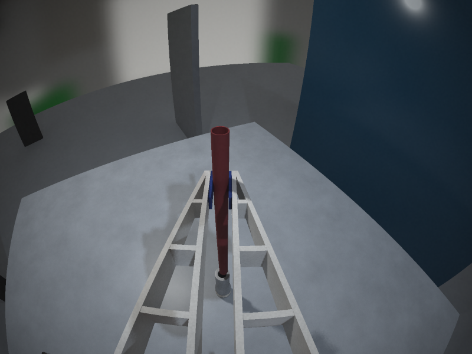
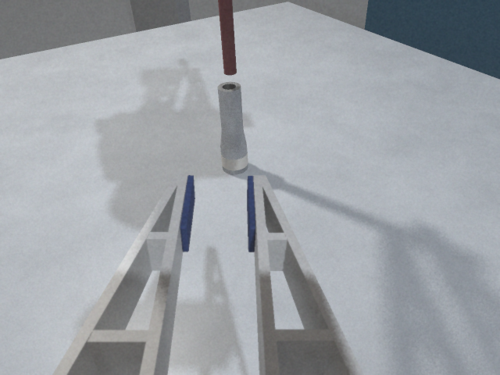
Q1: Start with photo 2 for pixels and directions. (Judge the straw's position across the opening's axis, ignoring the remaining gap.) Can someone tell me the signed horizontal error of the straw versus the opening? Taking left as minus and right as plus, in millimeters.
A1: +1.5 mm
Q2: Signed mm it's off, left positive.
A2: -1.5 mm
